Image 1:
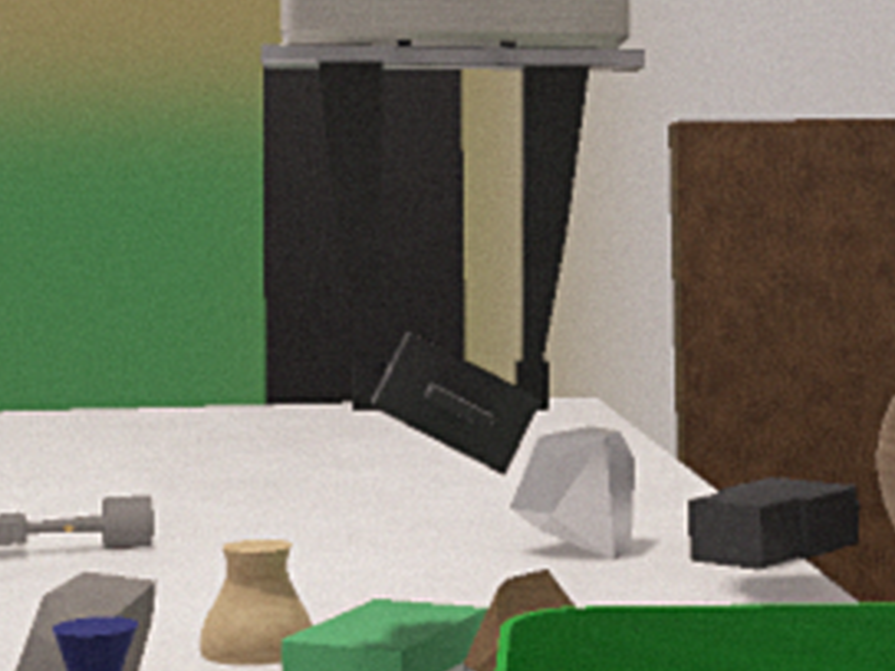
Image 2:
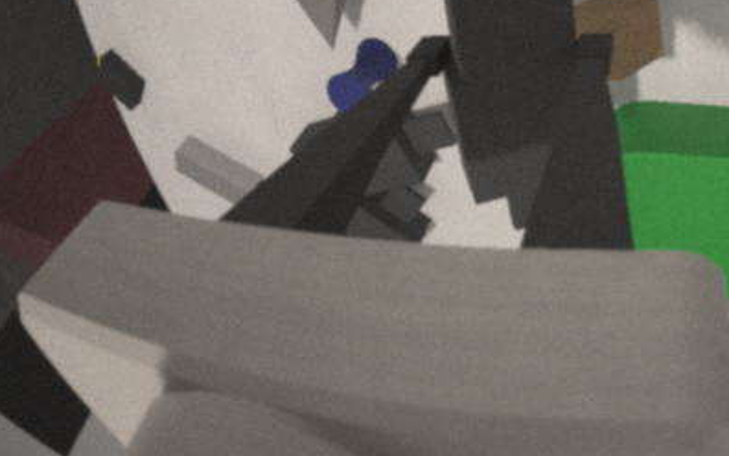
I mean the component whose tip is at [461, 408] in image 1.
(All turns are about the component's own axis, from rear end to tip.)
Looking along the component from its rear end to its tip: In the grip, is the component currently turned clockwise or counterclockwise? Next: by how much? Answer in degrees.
counterclockwise, 27 degrees
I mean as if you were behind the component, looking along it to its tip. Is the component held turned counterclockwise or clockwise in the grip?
counterclockwise
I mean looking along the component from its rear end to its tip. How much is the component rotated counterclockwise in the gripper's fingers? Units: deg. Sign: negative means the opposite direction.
+27
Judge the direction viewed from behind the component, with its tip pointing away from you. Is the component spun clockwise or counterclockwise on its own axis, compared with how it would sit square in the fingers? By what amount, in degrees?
counterclockwise, 27 degrees
